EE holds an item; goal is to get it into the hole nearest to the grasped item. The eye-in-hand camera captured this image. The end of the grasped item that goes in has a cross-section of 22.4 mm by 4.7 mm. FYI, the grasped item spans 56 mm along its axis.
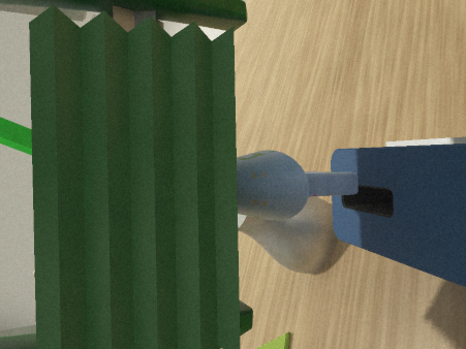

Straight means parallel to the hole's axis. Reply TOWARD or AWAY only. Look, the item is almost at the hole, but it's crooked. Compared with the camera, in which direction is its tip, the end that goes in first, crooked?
AWAY

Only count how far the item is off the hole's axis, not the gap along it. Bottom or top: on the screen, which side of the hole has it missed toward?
top

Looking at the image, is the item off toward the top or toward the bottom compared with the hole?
It's off toward the top of the image.

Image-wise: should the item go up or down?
Down

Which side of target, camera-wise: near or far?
Far.

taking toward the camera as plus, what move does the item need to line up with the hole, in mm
+1.0 mm

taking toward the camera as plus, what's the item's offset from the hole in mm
-1.0 mm
